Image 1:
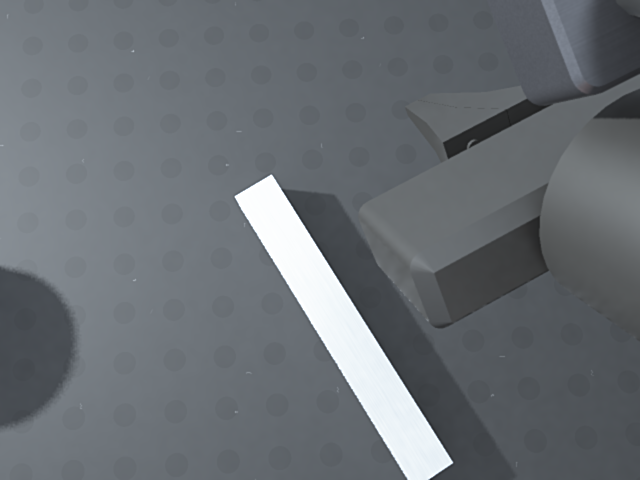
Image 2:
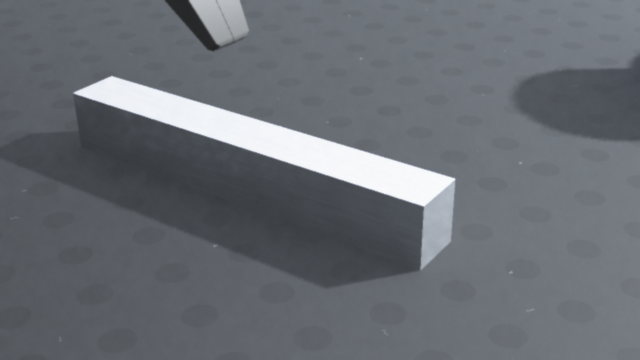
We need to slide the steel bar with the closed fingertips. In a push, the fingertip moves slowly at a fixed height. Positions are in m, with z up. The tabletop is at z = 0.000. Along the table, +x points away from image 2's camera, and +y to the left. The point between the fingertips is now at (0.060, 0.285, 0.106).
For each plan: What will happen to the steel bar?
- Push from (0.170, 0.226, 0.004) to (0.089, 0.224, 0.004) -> It slides, and turns clockwise by about 20° (seen from above).
